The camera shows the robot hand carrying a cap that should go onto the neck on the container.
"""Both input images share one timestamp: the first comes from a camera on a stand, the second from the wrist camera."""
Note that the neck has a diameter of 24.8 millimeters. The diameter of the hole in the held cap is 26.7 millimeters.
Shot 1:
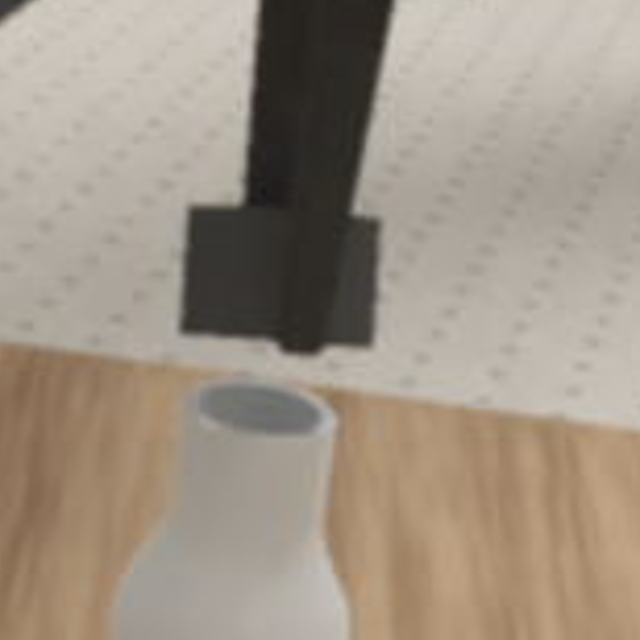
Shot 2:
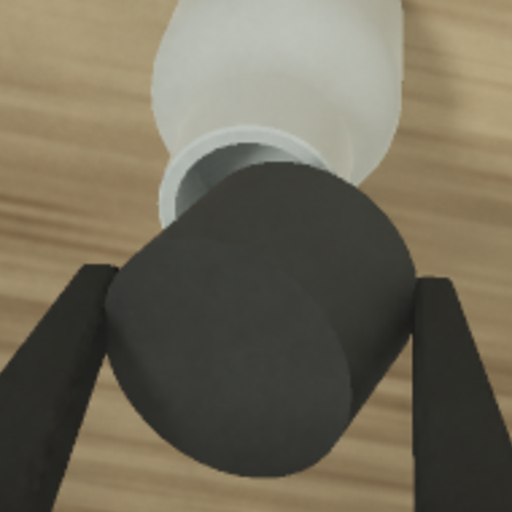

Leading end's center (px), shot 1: (275, 342)
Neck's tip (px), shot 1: (259, 407)
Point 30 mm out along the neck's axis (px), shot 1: (283, 233)
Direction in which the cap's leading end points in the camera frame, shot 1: [-0.08, 0.99, -0.11]
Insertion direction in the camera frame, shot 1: [-0.09, 0.96, 0.26]
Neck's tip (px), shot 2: (252, 212)
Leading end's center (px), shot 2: (303, 274)
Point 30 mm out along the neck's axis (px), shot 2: (225, 340)
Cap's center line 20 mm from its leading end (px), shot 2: (225, 359)
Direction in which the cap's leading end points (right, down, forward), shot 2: [0.34, -0.40, 0.85]
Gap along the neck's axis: 14.5 mm
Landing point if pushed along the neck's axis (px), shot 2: (311, 217)
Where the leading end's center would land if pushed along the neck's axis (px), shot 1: (264, 426)
